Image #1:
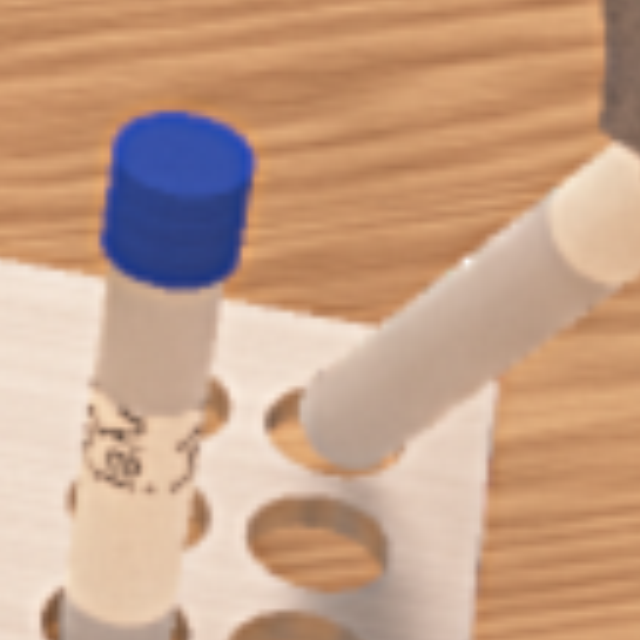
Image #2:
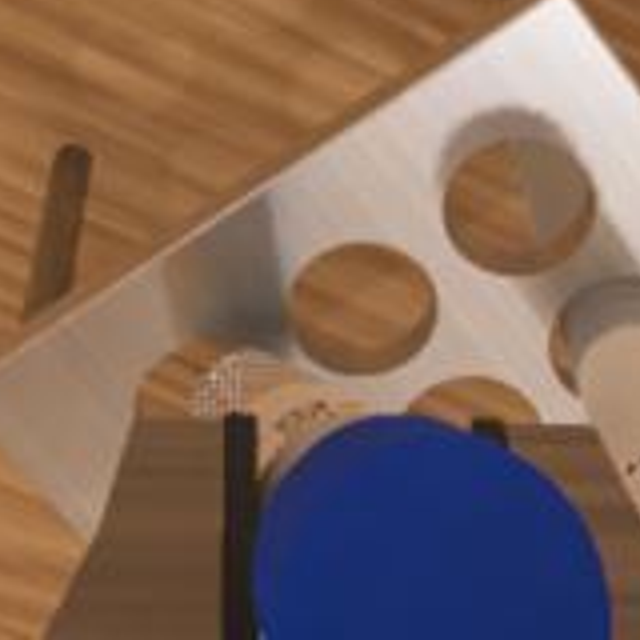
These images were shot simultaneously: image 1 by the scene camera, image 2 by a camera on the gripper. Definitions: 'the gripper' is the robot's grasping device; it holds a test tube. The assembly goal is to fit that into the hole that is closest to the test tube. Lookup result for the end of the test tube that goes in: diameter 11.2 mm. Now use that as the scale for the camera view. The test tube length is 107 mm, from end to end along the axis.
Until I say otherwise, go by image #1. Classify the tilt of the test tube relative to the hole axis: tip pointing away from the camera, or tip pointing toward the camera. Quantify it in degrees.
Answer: Away, 23.5°
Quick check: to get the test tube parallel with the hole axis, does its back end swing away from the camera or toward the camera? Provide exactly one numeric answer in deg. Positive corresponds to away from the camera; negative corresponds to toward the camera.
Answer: +23.5
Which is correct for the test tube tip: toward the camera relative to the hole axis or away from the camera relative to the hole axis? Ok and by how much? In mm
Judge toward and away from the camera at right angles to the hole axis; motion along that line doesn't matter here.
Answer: Toward, 5.4 mm
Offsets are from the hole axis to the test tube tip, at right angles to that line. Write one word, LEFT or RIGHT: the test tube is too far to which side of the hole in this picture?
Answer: RIGHT
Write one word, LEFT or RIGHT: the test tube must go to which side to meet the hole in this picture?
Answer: LEFT
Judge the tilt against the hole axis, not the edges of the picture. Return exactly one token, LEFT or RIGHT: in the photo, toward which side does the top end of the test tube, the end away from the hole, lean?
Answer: RIGHT
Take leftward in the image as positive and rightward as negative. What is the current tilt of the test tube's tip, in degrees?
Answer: 23.4°
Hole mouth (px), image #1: (334, 430)
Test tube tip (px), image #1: (343, 423)
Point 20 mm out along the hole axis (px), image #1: (360, 282)
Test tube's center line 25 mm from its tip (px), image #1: (459, 335)
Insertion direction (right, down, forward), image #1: [-0.06, 0.85, 0.52]
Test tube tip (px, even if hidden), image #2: (249, 412)
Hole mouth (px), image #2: (209, 409)
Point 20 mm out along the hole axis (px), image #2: (205, 553)
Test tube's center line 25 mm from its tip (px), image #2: (271, 435)
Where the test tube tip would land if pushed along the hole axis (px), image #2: (249, 376)
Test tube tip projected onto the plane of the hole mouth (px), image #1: (336, 463)
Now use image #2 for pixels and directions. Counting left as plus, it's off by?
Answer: -3.9 mm
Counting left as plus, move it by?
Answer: 3.9 mm
